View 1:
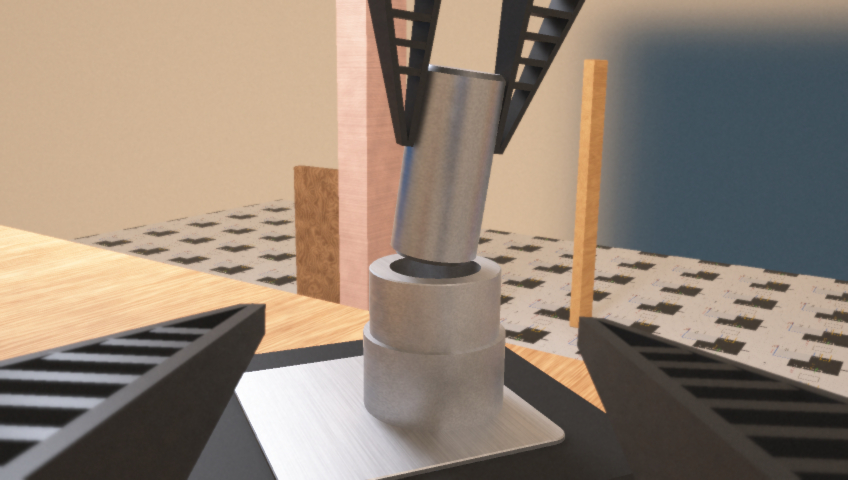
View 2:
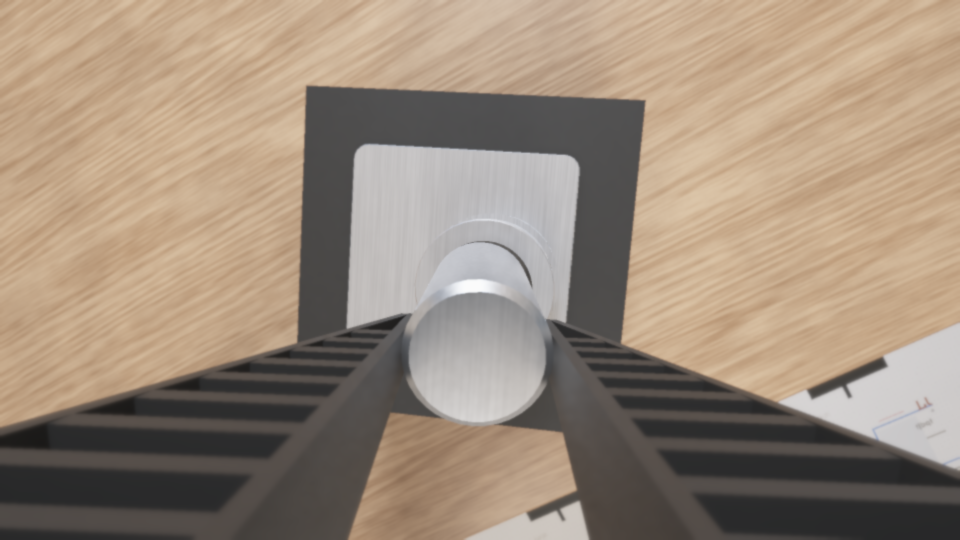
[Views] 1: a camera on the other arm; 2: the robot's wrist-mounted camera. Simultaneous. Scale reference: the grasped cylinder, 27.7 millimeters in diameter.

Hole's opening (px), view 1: (435, 266)
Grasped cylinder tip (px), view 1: (432, 254)
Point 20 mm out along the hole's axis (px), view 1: (436, 205)
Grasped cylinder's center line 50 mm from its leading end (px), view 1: (456, 98)
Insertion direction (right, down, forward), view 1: [-0.01, 0.97, 0.22]
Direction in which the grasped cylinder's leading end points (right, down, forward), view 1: [-0.15, 0.96, 0.24]
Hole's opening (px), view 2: (483, 289)
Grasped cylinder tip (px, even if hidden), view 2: (480, 288)
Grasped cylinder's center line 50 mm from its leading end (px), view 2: (477, 342)
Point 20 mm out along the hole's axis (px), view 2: (474, 299)
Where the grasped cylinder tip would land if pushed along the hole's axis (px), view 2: (481, 287)
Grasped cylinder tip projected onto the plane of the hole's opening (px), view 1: (432, 265)

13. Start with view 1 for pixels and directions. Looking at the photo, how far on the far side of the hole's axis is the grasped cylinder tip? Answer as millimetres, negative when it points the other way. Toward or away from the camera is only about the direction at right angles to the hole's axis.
0.4

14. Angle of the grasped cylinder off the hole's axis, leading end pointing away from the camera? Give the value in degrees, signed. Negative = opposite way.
1

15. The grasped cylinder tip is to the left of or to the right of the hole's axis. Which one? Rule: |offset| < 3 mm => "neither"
neither

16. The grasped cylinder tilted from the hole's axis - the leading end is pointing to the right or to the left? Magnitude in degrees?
Left, 8 deg

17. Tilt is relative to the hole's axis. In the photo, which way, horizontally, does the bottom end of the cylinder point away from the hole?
Left
